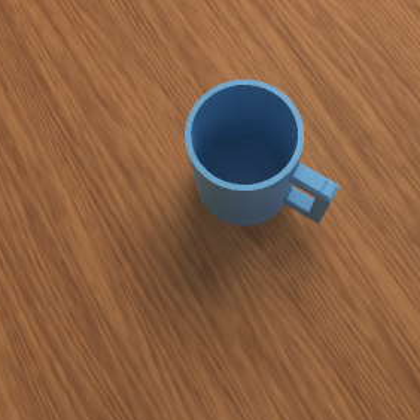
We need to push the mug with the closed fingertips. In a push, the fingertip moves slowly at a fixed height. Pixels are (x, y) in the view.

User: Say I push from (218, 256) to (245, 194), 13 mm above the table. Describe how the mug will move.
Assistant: It slides along with almost no turn.
